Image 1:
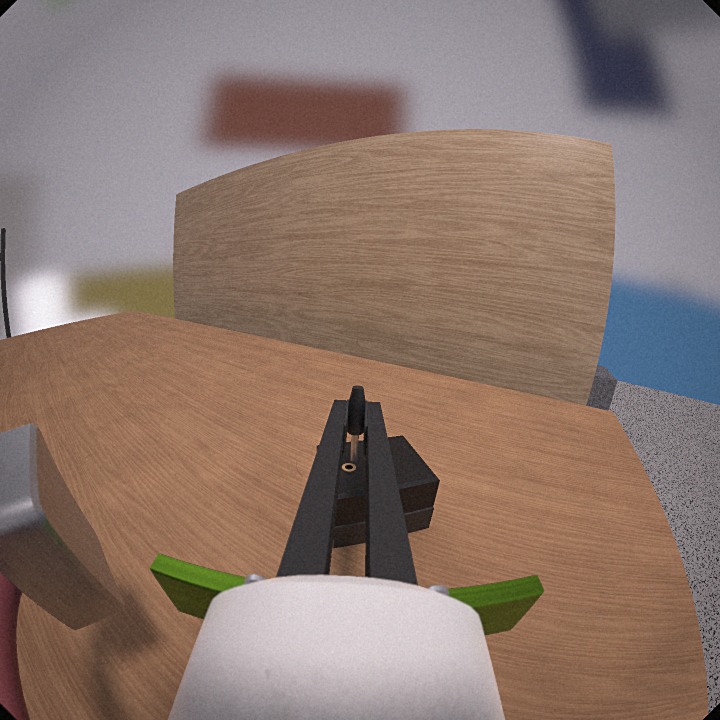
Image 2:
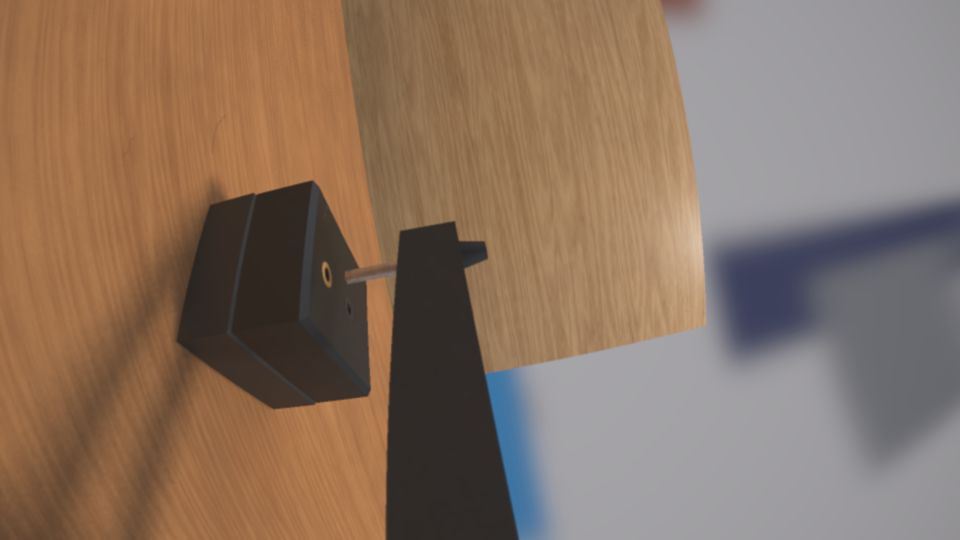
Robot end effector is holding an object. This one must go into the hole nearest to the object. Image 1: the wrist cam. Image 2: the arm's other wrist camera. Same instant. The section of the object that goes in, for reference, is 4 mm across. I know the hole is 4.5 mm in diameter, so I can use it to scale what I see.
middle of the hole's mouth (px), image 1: [349, 467]
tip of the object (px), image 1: [353, 460]
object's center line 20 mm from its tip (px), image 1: [355, 428]
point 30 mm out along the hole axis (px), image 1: [351, 420]
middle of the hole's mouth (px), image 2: [327, 274]
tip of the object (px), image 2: [345, 278]
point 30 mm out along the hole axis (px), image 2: [424, 256]
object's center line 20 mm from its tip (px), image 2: [409, 265]
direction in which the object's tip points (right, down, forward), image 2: [-0.98, 0.19, -0.05]
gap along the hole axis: 5 mm
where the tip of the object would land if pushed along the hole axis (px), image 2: [329, 281]
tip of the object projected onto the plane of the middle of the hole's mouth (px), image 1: [353, 467]
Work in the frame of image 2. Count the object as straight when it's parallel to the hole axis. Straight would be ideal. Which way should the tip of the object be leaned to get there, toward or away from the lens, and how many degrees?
Away from the lens, 2°
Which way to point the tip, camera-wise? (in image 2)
Away from the camera.
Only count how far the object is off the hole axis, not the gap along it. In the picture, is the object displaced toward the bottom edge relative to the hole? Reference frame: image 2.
Yes
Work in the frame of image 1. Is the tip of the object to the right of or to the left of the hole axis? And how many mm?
2 mm right
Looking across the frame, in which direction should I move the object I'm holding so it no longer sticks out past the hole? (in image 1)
To the left.
